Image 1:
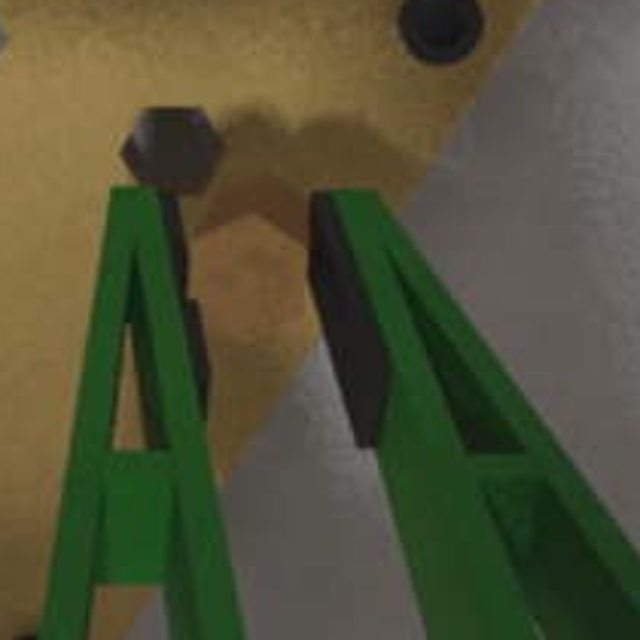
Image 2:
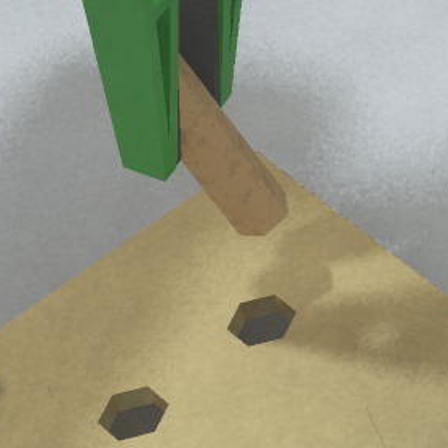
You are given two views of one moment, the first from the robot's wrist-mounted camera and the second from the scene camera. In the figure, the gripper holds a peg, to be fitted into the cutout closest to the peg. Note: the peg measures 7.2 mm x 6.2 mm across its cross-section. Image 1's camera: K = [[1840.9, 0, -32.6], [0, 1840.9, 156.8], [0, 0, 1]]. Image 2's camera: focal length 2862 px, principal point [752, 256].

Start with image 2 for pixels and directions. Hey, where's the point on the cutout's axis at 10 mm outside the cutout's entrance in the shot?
[243, 262]
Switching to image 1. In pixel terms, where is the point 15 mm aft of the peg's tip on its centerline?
[255, 247]
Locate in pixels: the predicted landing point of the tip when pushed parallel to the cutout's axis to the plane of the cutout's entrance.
[249, 160]
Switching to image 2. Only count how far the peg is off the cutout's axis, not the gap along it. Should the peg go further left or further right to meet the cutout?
left
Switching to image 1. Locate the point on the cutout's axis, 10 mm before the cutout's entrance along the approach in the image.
[178, 199]
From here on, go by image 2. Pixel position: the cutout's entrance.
[261, 320]
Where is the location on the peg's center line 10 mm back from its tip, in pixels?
[220, 159]
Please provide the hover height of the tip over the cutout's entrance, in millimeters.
12.4
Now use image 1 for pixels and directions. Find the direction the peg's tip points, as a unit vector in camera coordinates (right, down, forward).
[0.18, -0.07, 0.98]
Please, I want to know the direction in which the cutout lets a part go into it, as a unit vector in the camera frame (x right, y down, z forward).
[0.07, -0.34, 0.94]
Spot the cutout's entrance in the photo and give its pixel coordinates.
[173, 152]
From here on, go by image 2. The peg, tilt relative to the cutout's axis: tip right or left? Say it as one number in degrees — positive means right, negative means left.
+16
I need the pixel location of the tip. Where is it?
[263, 214]
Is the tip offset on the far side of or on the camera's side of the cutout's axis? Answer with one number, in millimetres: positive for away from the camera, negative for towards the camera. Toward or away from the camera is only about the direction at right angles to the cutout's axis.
+4.2
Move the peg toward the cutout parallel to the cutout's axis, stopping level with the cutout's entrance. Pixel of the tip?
[285, 286]
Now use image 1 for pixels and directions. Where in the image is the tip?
[261, 220]
